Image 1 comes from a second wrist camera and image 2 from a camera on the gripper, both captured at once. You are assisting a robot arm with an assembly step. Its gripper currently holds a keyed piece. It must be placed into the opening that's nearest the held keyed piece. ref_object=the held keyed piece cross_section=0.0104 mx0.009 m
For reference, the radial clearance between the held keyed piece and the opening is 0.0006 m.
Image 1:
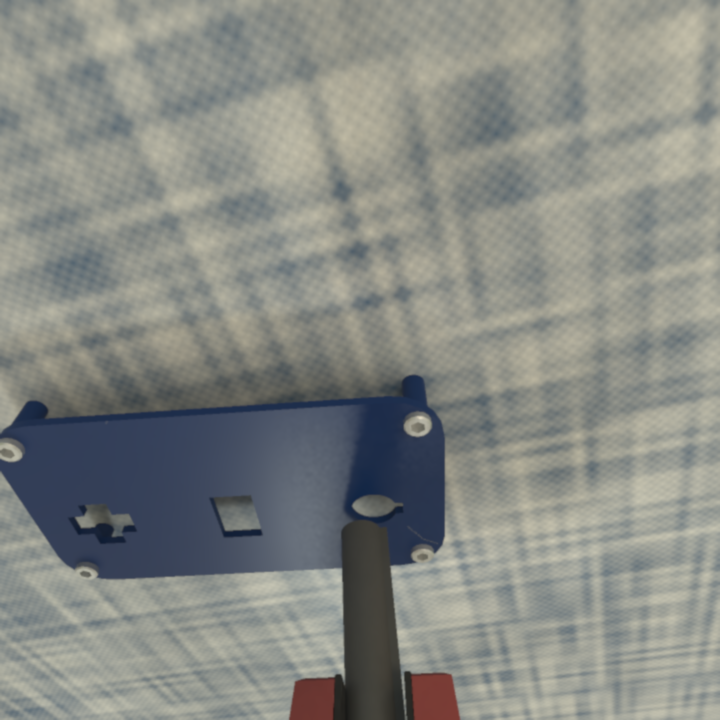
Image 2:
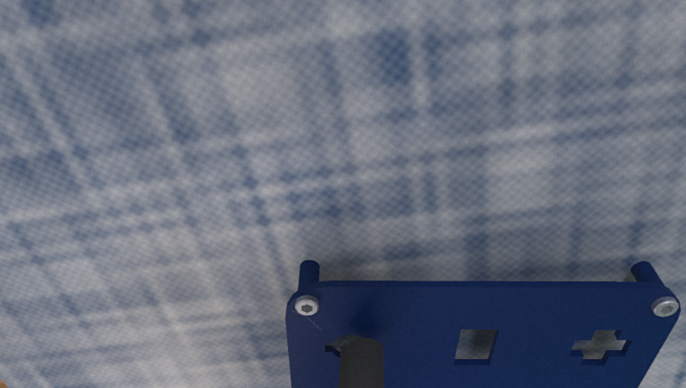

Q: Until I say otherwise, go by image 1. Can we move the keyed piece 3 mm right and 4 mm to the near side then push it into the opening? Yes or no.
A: No. Tilt the keyed piece's back end 3 deg left, pivoting on its tip. Then make that move, and slide it straight in.
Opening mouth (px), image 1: (374,509)
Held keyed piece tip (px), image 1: (360,532)
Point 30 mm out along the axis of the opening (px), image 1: (377,640)
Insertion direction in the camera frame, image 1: [0.00, -0.60, 0.80]
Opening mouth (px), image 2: (351,347)
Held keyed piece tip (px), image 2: (365,349)
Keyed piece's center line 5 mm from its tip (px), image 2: (364,367)
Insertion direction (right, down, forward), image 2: [0.00, -0.60, 0.80]
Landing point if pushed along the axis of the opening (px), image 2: (364,338)
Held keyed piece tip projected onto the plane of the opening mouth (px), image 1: (360,520)
